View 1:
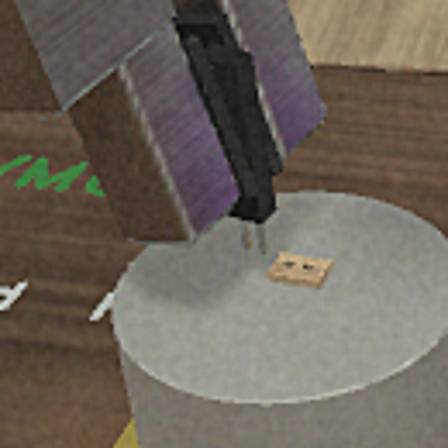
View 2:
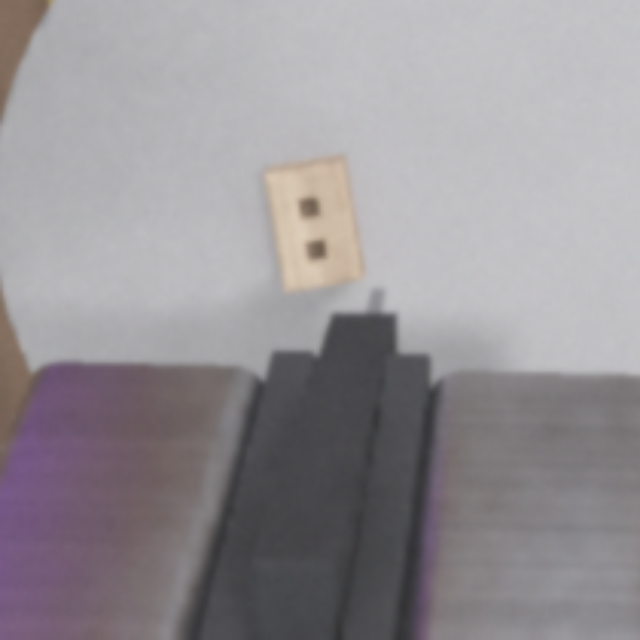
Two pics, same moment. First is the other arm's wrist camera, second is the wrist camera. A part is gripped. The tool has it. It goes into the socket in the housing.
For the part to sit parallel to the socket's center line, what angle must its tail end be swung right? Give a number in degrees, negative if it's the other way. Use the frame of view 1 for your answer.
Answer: 1
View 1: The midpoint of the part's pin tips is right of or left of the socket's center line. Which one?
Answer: left
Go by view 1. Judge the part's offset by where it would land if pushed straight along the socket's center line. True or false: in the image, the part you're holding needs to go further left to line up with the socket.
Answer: False
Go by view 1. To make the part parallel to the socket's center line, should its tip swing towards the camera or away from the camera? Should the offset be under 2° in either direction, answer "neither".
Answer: neither
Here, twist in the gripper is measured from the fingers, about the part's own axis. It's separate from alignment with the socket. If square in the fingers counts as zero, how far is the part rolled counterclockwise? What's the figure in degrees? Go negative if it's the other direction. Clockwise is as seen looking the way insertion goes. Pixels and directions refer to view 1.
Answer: 0
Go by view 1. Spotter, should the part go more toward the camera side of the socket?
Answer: No
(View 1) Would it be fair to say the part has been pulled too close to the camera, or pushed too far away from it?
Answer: pulled
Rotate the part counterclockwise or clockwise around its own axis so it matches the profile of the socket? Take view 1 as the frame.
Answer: counterclockwise
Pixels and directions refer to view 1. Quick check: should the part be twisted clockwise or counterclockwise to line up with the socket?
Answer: counterclockwise
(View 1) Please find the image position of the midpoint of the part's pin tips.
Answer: (255, 250)
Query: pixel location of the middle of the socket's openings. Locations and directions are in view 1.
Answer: (299, 264)
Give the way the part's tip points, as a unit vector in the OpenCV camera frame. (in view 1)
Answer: [0.02, 0.75, 0.66]
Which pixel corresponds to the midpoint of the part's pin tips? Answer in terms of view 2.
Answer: (378, 317)
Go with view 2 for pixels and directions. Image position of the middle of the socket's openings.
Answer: (312, 230)
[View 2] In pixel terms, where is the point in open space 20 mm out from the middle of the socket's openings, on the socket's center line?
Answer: (246, 394)
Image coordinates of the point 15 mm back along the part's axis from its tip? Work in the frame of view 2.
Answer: (340, 457)
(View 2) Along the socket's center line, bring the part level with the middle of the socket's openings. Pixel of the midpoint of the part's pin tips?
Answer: (387, 284)
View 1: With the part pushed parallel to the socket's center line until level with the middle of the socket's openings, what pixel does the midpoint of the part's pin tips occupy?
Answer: (260, 277)
